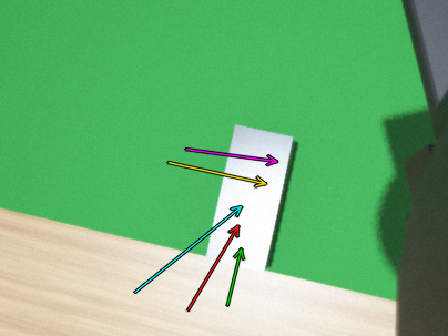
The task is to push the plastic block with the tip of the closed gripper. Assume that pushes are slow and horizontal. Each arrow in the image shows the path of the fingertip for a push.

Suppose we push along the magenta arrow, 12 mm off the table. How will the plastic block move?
It slides, and turns clockwise by about 45° (seen from above).
